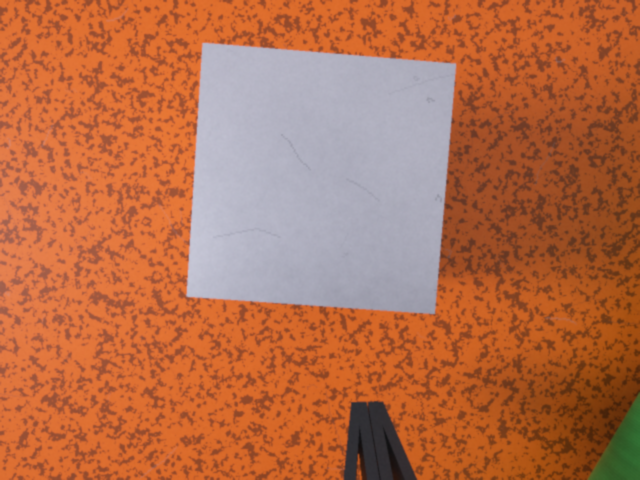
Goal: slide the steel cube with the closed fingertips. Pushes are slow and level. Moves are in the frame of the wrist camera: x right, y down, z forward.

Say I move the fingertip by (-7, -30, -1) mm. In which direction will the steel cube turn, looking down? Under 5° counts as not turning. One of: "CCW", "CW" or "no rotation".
no rotation

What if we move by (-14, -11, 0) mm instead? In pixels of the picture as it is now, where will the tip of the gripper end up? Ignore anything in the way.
(293, 356)
